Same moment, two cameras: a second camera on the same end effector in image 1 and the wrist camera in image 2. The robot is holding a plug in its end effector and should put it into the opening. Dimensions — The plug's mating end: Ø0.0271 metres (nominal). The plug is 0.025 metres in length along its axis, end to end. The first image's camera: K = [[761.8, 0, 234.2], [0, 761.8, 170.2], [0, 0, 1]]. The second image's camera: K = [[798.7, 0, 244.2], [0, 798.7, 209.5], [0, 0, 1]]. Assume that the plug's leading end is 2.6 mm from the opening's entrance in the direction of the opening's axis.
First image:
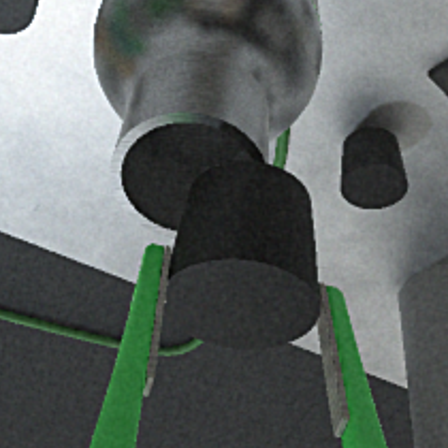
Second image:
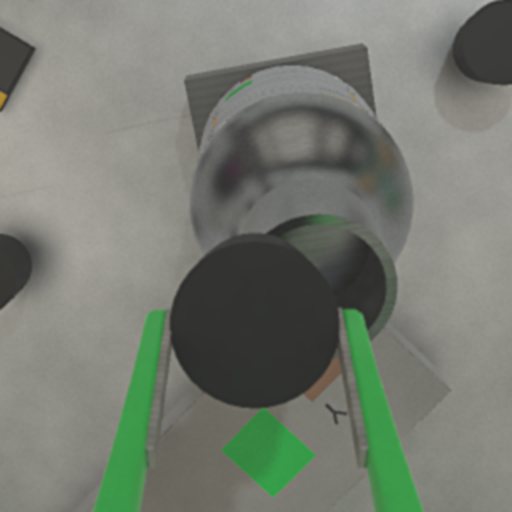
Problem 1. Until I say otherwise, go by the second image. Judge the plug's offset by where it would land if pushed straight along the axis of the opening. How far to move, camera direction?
1.5 mm away from the camera.
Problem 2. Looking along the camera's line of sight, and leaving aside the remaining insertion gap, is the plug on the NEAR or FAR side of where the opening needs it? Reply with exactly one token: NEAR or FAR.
NEAR
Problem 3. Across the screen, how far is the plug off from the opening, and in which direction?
12.7 mm to the left
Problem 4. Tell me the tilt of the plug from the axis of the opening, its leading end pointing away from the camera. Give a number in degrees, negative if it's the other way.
11
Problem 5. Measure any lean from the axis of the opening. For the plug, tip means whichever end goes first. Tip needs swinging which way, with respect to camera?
Toward the camera.
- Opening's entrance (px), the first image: [189, 180]
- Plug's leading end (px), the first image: [249, 203]
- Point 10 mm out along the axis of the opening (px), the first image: [184, 211]
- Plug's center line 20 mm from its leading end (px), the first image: [241, 285]
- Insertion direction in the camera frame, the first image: [0.04, -0.58, 0.81]
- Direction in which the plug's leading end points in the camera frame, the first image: [0.08, -0.72, 0.68]
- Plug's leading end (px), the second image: [254, 294]
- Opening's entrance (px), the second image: [317, 289]
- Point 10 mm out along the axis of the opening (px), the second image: [322, 310]
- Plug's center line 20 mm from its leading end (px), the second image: [254, 319]
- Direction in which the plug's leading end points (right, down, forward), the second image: [0.01, -0.11, 0.99]
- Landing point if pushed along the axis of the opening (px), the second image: [254, 289]
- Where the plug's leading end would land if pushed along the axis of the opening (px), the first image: [249, 195]
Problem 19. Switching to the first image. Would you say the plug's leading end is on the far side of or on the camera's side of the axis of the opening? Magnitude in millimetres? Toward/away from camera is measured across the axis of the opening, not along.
Far side, 2.5 mm
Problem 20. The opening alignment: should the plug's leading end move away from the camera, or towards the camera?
Towards
